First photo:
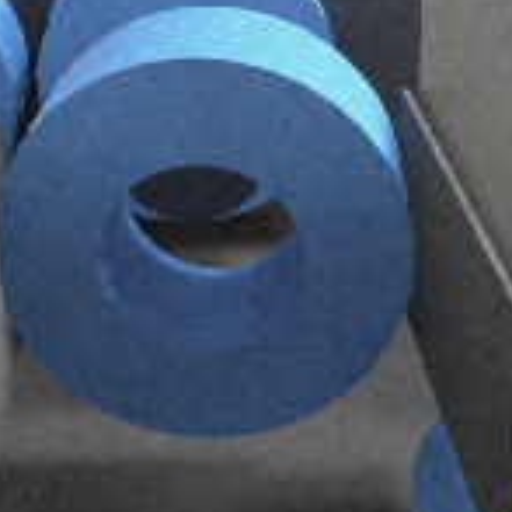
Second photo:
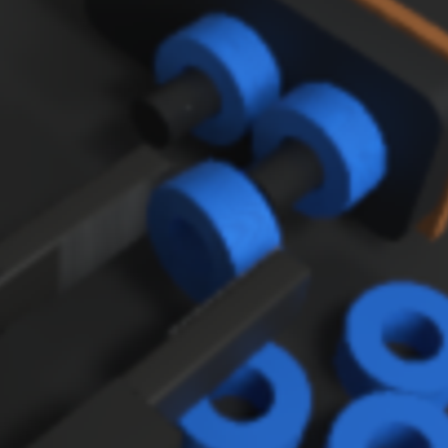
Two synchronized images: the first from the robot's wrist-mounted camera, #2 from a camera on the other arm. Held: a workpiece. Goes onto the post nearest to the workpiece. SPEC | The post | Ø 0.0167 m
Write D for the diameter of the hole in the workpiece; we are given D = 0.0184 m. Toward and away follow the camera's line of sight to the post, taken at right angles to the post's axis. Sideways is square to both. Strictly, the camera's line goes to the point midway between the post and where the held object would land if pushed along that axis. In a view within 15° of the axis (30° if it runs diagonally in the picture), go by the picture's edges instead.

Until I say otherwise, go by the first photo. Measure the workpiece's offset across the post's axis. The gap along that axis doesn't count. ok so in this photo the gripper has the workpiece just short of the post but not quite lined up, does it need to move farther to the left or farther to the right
farther to the left
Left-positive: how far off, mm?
-2 mm
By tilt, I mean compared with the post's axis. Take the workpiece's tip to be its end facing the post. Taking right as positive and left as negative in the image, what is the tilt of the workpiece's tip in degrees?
6°
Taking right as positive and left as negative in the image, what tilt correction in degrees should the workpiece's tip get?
-6°
